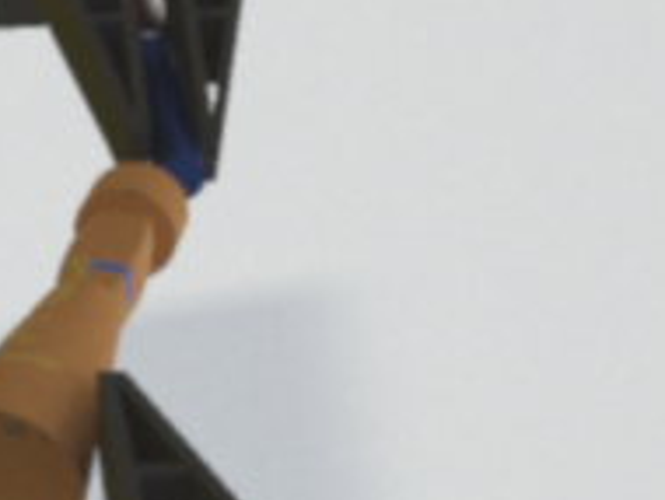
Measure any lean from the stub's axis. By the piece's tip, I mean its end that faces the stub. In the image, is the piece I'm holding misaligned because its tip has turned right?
Yes
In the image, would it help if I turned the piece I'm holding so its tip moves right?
No
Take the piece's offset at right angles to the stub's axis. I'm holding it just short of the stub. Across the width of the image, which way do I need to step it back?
To the right.
